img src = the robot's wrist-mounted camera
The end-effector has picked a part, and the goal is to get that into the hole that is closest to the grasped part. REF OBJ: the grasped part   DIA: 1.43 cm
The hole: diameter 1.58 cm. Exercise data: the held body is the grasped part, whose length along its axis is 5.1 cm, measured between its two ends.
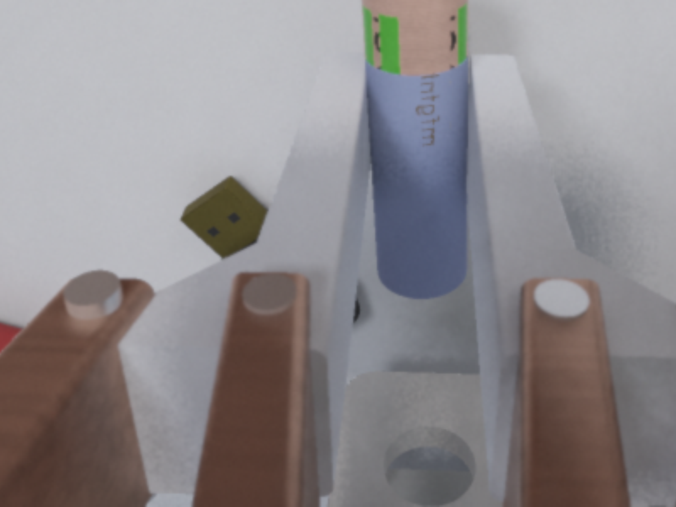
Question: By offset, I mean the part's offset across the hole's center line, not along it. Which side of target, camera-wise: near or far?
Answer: Far.
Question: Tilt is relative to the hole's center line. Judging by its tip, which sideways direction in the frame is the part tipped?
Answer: Right
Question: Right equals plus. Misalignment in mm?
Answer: -2.1 mm
